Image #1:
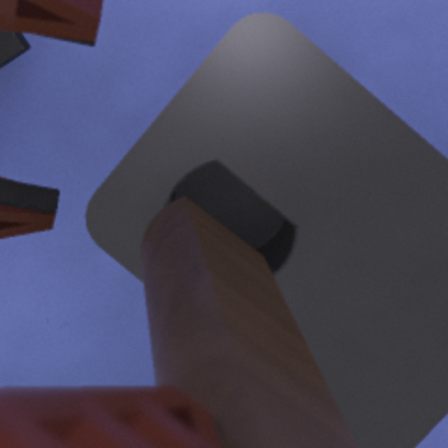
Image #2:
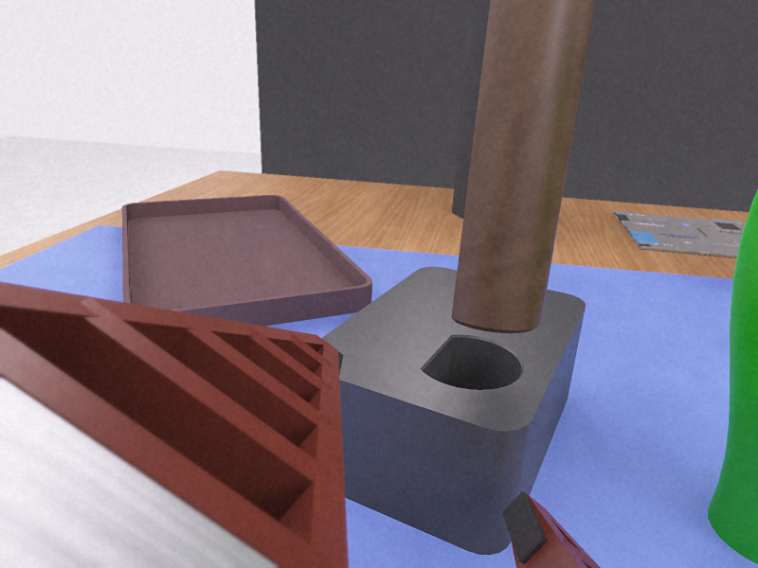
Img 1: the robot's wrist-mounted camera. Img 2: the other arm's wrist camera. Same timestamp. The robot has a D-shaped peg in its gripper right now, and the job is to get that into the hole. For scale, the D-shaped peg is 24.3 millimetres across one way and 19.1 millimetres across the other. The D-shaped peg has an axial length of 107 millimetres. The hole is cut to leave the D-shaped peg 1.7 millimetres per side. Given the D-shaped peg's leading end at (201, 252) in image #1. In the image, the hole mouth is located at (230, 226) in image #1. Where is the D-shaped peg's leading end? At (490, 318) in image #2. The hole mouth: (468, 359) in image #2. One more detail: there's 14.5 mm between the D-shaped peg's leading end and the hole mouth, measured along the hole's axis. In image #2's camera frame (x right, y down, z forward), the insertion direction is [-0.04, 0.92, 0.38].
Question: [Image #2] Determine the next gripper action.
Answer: Swing the D-shaped peg's back end 9 degrees closer to the camera, pivoting on its tip. Move the D-shaped peg 4.2 mm left and 3.9 mm farther from the camera. Then push it straight in.
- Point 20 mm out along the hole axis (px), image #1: (228, 247)
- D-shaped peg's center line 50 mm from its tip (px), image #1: (232, 349)
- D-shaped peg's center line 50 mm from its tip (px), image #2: (520, 108)
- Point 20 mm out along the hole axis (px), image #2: (476, 290)
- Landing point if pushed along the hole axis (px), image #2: (484, 369)
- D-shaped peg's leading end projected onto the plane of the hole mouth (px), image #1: (204, 236)

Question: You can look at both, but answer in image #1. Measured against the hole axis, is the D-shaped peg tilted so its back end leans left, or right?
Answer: Right

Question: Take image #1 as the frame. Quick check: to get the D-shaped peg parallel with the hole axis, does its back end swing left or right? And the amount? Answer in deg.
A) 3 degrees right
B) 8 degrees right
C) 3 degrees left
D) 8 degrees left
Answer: D
